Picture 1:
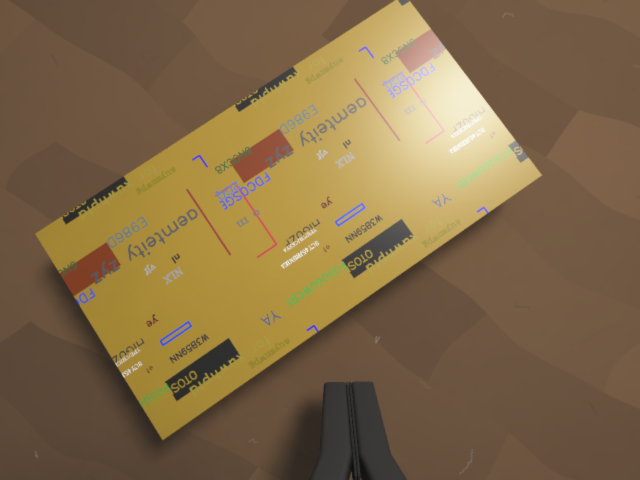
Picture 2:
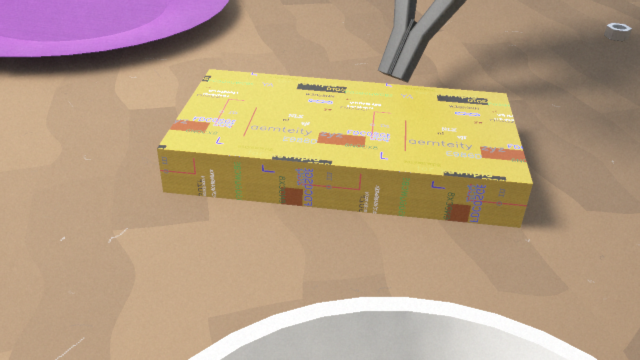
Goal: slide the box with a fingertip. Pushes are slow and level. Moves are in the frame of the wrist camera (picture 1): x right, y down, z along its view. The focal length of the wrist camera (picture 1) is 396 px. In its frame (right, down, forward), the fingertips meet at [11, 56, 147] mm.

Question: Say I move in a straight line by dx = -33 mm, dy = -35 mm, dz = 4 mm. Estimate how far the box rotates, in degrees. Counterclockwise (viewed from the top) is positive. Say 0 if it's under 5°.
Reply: -16
